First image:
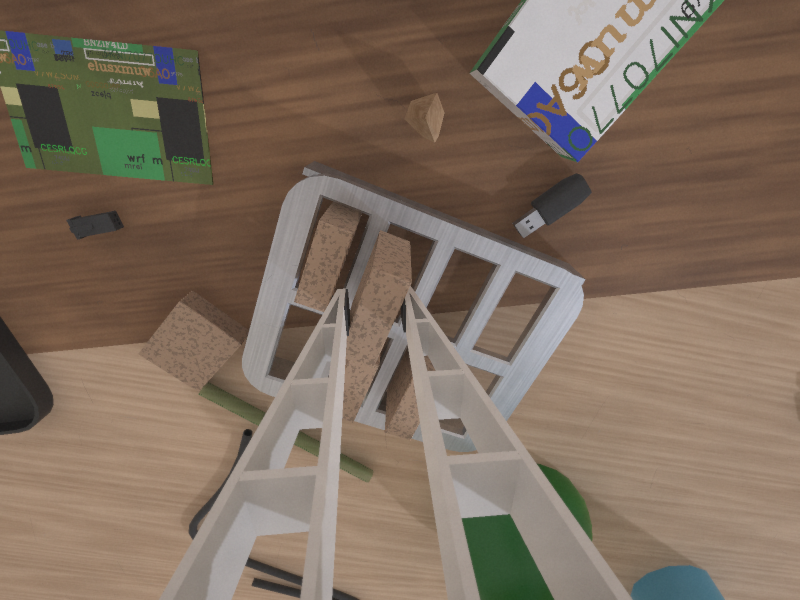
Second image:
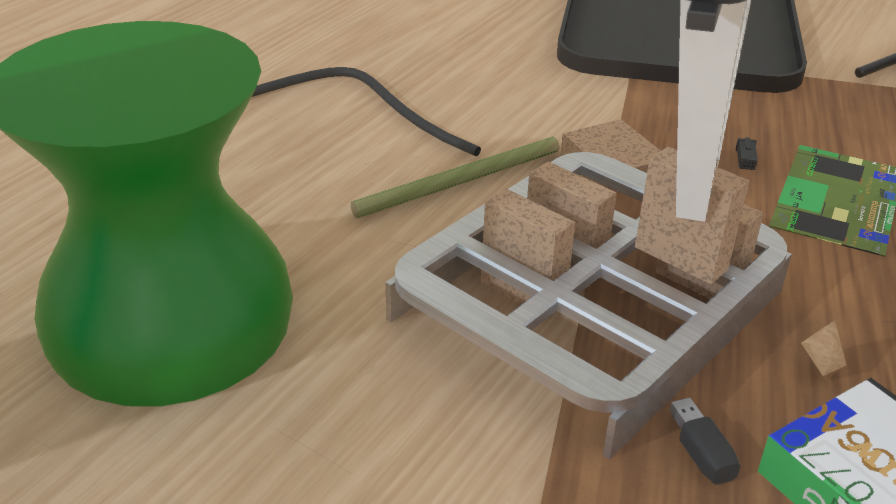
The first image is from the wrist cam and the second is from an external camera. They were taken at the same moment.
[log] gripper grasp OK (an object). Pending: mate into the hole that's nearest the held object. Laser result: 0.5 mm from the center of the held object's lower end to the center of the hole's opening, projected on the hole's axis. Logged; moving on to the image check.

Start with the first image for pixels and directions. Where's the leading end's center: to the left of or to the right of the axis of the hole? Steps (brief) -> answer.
Leading end at (380, 273), hole at (394, 277)
Gap along the axis ≈ 0.5 mm
Pushed straight in, it lands at (380, 272)
Its miss has a component of 14.6 px to the left
Scale that way ≈ 2.23 px/mm
Offset = 14.6 / 2.23 = 6.5 mm
So: Left
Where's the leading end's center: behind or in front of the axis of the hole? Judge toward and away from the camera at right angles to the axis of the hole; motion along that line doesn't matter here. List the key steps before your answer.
The first image: leading end at (380, 273), hole at (394, 277)
The second image: leading end at (680, 258), hole at (672, 267)
Let g be the gap along the axis, d the offset away from the first image's camera, and s the offset to the right in the first image
s ≈ -6.5 mm
In the first image it looks -1.6 mm out along the axis: 0.39 g + 0.92 d + 0.04 s = -1.6
In the second image it looks 4.0 mm out along the axis: 0.81 g + 0.1 d - 0.58 s = 4.0
Solving: g = 0.5 mm, d = -1.7 mm
So: In front
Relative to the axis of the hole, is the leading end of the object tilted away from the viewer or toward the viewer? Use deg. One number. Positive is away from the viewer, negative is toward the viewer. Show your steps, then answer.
If it were straight, the object would be seen about 23° from end-on
It's seen about 22° from end-on
Its tail end leans 23 - 22 = 1° toward the viewer, so its leading end points away from the viewer
So: 1
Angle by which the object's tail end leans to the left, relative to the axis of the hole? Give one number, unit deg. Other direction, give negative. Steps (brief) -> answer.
Leading end at (380, 273)
30 mm back along its center line: (375, 302)
If it were straight, that would be at (375, 303)
The difference has a component of 0.1 px to the right
At about 2.65 px/mm, that's 0.1 / 2.65 = 0.0 mm
Its tail end leans asin(0.0 / 30) = 0° that way
So: 0
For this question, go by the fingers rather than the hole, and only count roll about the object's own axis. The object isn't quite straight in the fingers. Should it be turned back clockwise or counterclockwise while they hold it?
It should be turned back counterclockwise, 23 degrees.
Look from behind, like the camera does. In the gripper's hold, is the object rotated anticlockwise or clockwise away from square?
It's rotated clockwise by 23 degrees.
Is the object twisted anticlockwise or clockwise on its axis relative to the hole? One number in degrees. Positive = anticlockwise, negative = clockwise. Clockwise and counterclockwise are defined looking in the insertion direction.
0
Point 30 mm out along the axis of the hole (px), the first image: (392, 308)
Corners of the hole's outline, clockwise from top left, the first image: (390, 224), (435, 241), (397, 324), (356, 310)
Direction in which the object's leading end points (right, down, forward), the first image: [0.01, -0.44, 0.90]
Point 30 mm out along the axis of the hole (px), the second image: (683, 207)
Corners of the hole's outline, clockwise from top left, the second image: (613, 256), (641, 235), (731, 278), (705, 301)
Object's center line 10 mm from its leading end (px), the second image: (684, 239)
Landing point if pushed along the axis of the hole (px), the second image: (680, 259)
